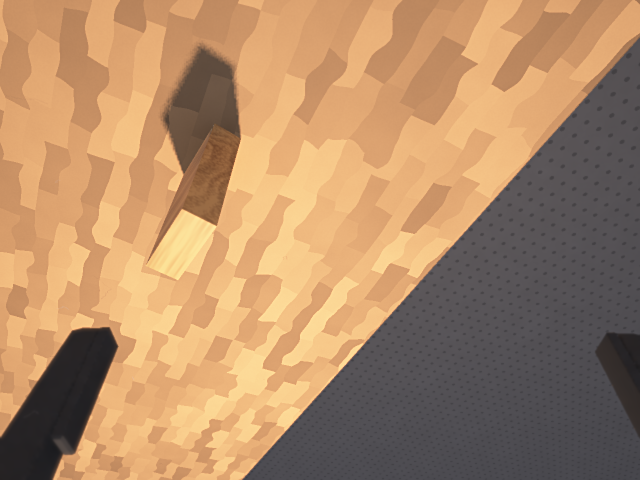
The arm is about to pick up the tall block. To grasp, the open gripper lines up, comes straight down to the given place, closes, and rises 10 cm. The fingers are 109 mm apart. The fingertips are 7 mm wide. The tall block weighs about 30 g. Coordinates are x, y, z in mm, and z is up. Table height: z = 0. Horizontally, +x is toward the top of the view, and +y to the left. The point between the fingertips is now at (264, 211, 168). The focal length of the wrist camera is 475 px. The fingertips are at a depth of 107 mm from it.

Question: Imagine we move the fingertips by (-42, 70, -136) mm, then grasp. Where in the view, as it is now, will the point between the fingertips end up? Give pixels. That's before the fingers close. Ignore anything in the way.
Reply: (198, 169)

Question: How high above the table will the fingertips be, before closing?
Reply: 31 mm

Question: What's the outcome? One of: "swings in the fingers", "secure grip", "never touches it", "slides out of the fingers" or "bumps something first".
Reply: secure grip

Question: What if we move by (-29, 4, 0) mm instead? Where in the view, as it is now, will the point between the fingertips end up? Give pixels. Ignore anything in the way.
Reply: (336, 406)

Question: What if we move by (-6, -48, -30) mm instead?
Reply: (522, 267)

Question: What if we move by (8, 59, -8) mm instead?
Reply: (94, 286)

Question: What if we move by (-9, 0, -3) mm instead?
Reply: (354, 352)

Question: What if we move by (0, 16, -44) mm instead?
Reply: (294, 217)

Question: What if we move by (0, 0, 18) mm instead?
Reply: (361, 414)
